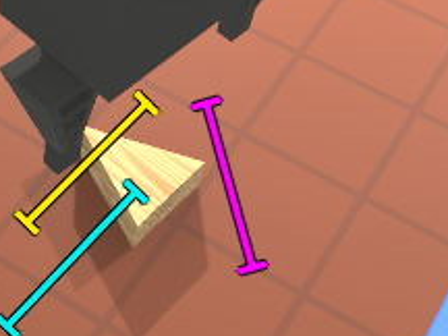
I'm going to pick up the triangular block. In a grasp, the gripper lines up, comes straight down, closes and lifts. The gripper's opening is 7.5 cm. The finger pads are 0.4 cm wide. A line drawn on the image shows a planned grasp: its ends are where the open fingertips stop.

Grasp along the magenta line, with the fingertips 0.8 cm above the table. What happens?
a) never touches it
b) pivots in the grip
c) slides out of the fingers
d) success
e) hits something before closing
a
